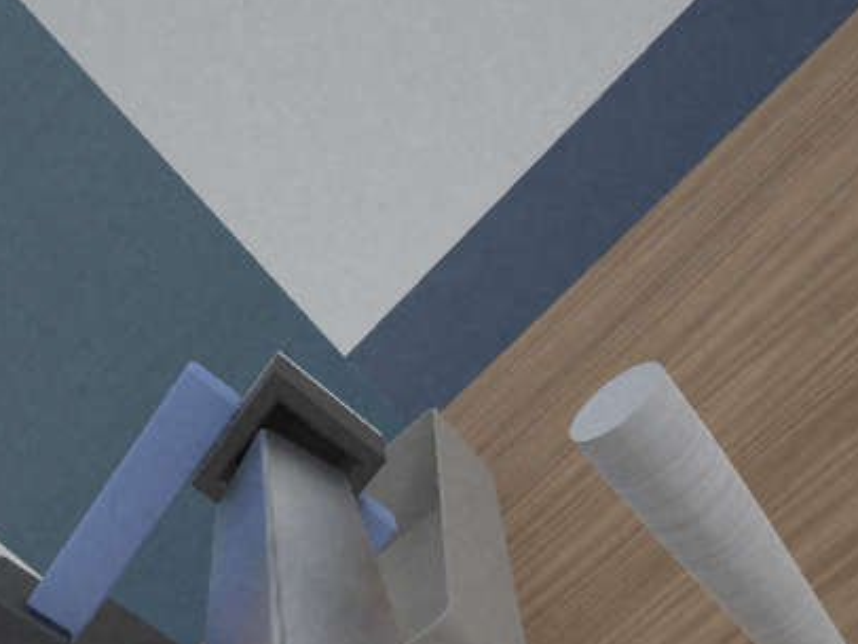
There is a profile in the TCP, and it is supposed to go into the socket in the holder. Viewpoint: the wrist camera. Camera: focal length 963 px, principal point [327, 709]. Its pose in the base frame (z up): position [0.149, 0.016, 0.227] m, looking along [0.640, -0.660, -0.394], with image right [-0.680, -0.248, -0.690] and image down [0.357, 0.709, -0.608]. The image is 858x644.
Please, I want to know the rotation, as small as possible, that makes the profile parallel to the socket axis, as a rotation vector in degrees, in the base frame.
[3, 1, -3]

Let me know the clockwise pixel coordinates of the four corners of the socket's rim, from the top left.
[278, 401], [357, 464], [297, 538], [219, 481]

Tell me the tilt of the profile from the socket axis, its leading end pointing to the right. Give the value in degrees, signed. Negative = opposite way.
-4

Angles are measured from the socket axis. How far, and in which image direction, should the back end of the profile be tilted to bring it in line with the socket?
4° to the left

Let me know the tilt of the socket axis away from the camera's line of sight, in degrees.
15 deg

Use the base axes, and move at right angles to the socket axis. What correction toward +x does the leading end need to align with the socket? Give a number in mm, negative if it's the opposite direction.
-1.6

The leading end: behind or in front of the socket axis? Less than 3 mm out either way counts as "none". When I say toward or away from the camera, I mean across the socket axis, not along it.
none

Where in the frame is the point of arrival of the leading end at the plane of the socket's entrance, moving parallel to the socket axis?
[283, 479]

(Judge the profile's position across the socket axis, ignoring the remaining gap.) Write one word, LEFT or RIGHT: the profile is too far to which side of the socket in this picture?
LEFT

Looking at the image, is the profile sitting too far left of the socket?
Yes

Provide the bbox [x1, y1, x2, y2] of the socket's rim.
[219, 401, 357, 538]

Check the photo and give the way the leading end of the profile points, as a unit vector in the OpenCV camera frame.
[-0.08, -0.49, 0.87]

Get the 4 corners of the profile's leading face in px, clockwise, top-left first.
[262, 425], [350, 477], [299, 560], [212, 513]

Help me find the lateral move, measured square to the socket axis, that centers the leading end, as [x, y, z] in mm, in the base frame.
[-1.6, -0.7, 0.3]

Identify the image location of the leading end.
[281, 495]

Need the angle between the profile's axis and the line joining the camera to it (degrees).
17 deg

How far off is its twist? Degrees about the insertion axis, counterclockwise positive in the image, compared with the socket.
+7

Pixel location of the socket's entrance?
[288, 472]

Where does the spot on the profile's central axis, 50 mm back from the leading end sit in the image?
[293, 591]

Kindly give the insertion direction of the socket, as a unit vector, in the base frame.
[0.39, -0.92, -0.04]
